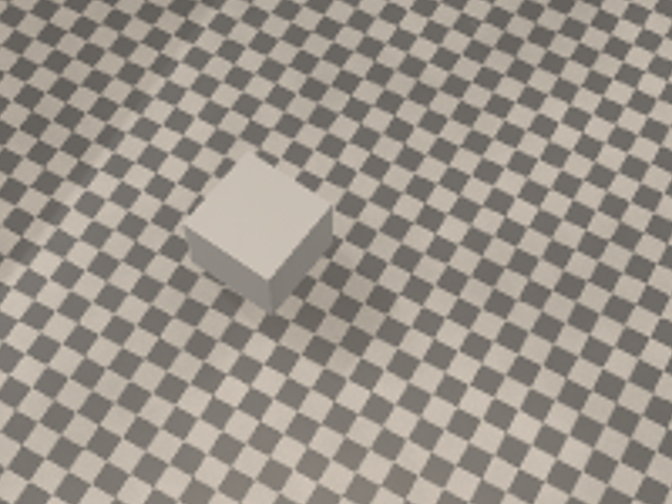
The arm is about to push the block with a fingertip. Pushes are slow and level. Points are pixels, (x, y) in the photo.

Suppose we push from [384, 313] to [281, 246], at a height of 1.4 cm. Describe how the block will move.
It slides along with almost no turn.
